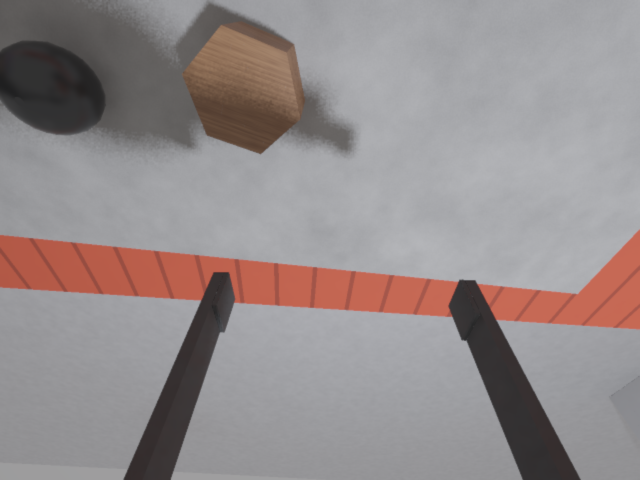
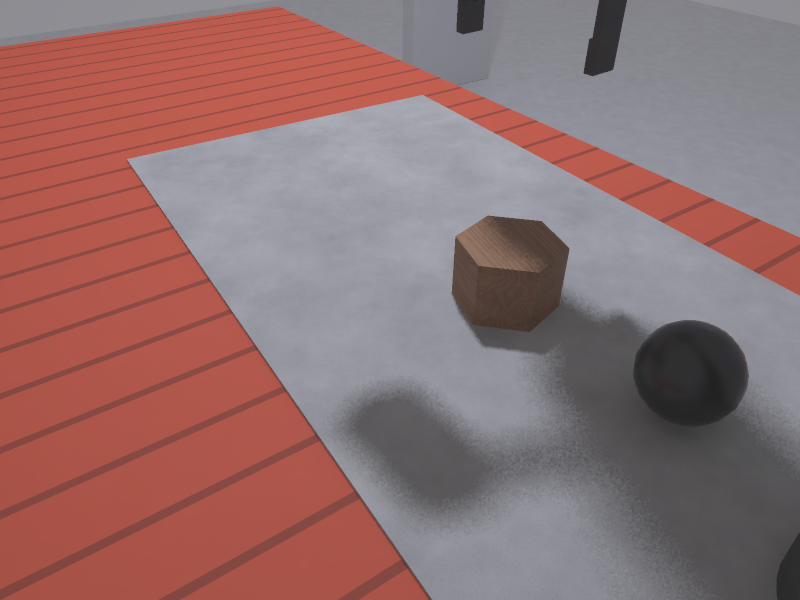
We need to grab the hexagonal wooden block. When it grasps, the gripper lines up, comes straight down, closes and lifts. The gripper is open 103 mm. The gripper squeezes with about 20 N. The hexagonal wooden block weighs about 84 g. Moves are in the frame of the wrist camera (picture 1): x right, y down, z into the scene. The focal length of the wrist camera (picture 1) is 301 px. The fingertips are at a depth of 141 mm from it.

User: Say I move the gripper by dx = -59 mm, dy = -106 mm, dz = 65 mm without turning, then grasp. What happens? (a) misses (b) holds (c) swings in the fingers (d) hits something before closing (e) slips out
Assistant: b
